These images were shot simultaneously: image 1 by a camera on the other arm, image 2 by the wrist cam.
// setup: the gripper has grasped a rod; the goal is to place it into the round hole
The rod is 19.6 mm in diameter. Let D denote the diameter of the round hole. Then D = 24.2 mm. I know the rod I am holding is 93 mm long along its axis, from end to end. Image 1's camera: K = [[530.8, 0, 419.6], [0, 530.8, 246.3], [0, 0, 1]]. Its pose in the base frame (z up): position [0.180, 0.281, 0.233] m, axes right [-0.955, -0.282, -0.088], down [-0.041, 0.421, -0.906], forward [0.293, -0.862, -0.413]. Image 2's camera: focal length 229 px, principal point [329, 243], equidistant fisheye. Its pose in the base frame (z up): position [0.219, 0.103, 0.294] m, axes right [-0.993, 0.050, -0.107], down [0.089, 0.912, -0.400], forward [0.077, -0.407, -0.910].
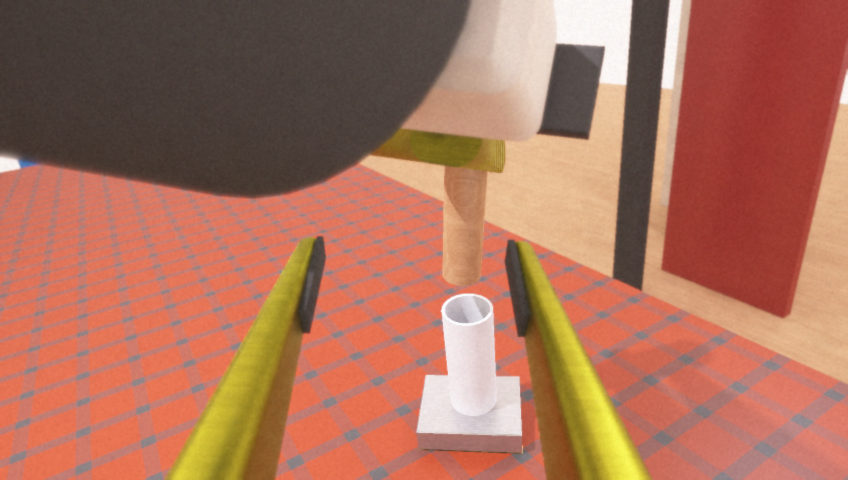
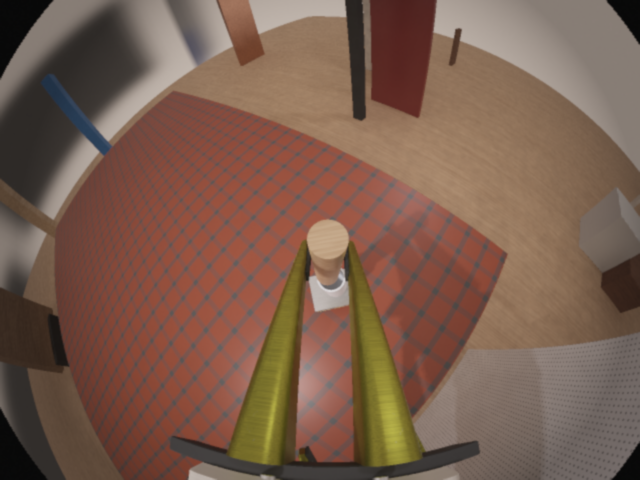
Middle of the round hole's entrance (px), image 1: [467, 309]
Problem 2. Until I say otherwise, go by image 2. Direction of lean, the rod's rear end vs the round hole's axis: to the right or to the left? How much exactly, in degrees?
Right, 6°
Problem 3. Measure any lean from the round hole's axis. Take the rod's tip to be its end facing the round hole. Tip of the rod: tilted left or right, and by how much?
Left by 6°
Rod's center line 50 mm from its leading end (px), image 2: [327, 260]
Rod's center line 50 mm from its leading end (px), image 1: [465, 185]
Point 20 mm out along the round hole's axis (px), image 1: [464, 277]
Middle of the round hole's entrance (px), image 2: [331, 277]
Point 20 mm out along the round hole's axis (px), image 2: [329, 274]
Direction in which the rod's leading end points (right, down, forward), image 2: [-0.01, 0.31, 0.95]
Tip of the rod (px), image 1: [461, 274]
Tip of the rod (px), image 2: [327, 274]
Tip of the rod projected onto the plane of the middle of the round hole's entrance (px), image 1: [464, 309]
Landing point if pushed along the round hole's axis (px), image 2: [329, 278]
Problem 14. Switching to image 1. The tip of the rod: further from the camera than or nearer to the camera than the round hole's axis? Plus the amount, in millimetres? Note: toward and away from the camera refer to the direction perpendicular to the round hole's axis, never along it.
0 mm
